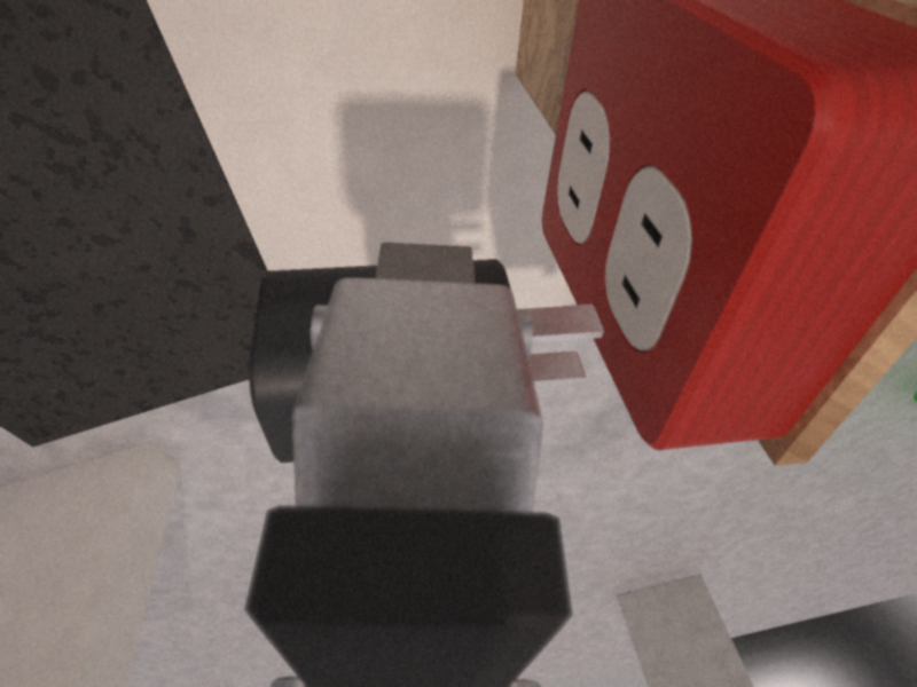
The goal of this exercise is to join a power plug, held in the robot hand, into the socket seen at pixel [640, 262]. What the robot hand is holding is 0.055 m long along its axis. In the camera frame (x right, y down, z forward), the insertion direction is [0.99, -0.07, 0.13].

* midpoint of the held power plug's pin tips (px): [589, 344]
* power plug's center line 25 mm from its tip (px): [450, 354]
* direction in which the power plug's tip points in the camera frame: [0.99, -0.07, 0.11]

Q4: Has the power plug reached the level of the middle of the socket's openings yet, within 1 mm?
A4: no
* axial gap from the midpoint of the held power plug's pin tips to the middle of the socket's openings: 7.9 mm
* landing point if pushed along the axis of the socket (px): [631, 341]
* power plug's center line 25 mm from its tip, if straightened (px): [450, 355]

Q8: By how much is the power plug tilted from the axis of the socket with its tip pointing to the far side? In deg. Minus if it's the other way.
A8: -1

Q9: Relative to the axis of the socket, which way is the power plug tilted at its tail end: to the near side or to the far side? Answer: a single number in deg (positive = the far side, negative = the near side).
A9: 1

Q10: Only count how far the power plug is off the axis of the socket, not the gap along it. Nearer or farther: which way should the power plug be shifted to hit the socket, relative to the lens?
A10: Nearer
